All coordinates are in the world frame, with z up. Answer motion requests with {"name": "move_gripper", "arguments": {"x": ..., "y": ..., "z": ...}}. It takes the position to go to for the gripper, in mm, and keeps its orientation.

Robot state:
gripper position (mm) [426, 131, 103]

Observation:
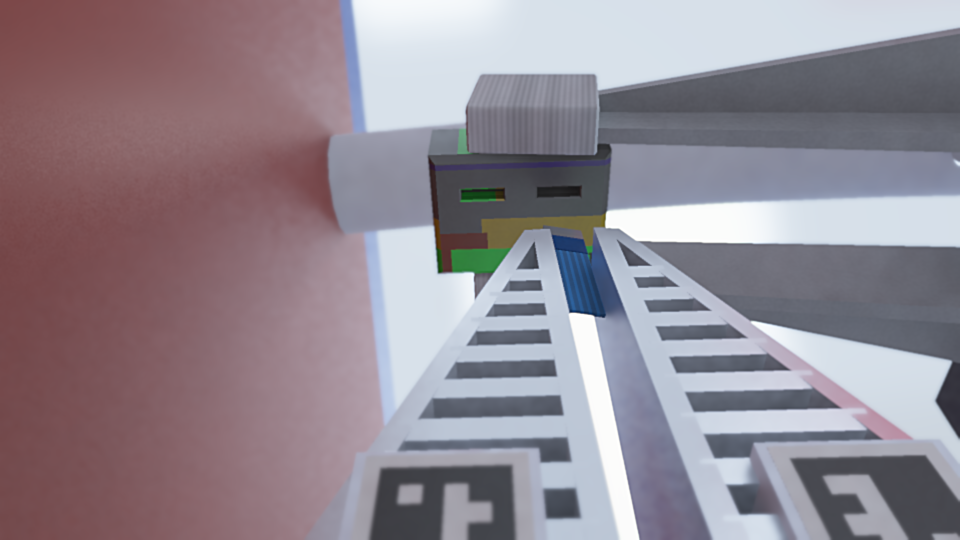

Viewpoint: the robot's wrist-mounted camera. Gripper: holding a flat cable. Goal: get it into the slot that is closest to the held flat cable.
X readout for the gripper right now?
426
